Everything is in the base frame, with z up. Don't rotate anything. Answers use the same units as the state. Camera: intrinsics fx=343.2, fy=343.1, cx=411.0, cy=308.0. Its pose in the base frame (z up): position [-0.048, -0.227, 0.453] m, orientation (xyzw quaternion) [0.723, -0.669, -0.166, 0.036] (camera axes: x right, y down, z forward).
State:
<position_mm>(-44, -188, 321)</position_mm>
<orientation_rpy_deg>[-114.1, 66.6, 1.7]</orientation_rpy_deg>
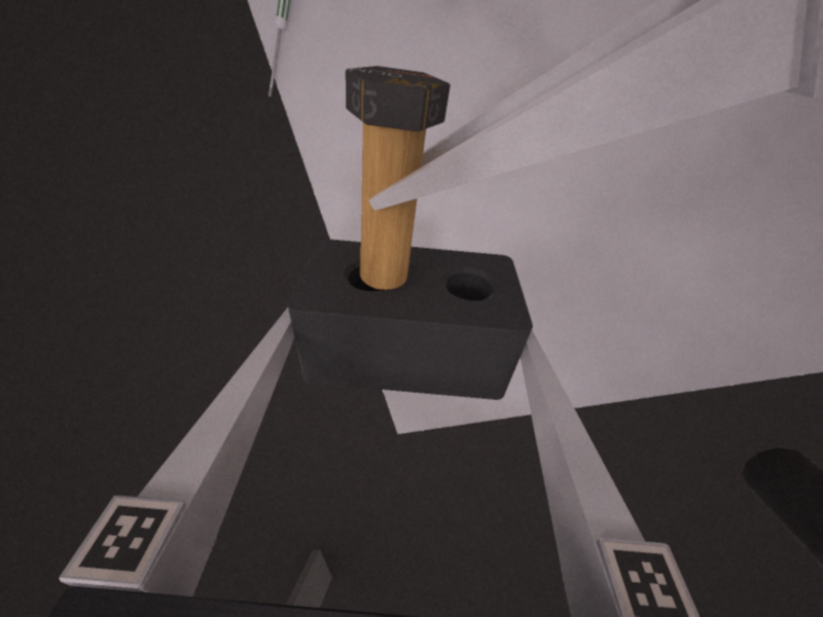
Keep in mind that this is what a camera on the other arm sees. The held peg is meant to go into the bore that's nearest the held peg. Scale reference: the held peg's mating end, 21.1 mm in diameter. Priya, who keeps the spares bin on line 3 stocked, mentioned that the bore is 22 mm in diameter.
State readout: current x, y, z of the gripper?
(-44, -188, 321)
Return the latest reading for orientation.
[-114.1, 66.6, 1.7]
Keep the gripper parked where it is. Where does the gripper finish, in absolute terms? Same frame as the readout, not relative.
(-44, -188, 321)
